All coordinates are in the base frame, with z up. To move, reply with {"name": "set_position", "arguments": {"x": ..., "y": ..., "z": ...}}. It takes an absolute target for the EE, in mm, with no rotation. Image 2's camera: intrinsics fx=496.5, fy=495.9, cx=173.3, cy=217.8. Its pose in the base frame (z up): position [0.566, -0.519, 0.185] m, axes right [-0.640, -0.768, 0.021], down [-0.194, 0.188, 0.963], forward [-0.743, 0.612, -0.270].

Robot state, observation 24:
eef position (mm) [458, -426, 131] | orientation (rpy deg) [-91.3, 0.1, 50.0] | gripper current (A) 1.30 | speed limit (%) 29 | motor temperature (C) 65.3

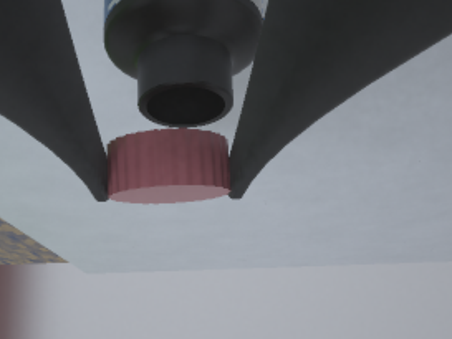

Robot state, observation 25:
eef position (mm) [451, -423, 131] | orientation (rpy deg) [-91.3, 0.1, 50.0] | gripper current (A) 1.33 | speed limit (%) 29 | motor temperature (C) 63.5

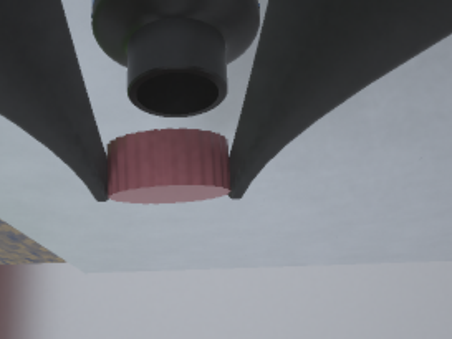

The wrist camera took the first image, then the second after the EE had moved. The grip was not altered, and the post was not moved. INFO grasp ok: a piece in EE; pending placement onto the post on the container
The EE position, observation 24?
[458, -426, 131]
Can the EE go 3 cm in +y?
{"name": "set_position", "arguments": {"x": 451, "y": -393, "z": 131}}
